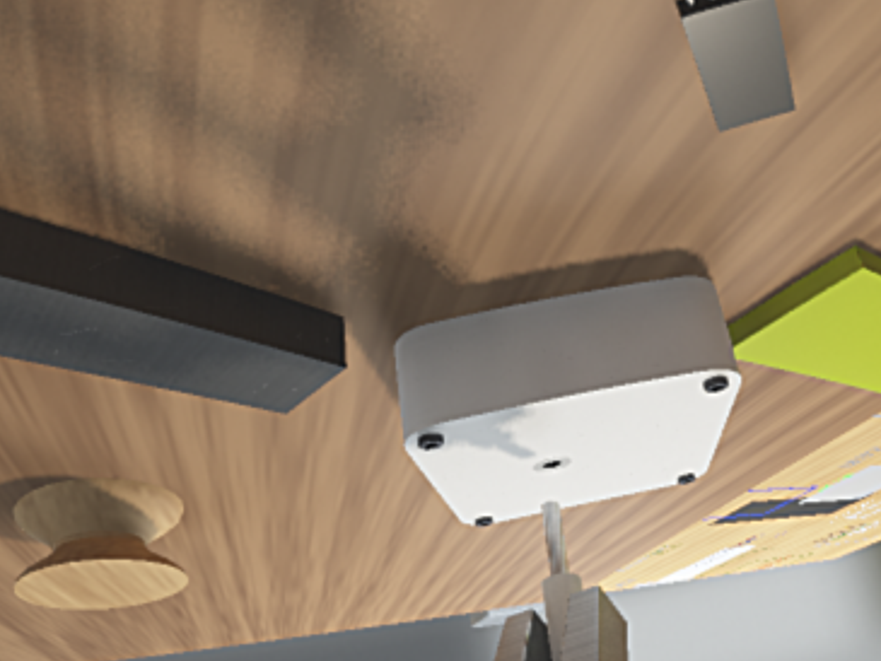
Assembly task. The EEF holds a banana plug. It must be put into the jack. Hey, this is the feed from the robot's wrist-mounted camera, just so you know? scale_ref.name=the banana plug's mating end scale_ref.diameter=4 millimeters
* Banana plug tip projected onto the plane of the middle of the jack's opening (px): (541, 460)
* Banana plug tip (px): (550, 503)
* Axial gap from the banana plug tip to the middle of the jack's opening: 10 mm
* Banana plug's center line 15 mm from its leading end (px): (559, 567)
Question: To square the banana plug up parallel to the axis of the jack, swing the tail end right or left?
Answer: Right
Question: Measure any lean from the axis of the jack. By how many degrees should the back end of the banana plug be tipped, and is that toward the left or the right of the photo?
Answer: 3.0°, toward the right.
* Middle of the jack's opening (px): (552, 464)
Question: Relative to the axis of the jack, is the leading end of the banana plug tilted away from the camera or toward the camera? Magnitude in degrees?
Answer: Away, 12.7°
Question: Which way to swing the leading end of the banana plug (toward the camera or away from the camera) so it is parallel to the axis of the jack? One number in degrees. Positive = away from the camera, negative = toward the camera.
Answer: -12.7
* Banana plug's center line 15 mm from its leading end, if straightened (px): (564, 571)
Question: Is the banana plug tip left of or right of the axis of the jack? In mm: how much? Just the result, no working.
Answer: Left, 2 mm
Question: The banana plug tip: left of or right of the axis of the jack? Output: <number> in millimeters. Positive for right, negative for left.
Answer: -2
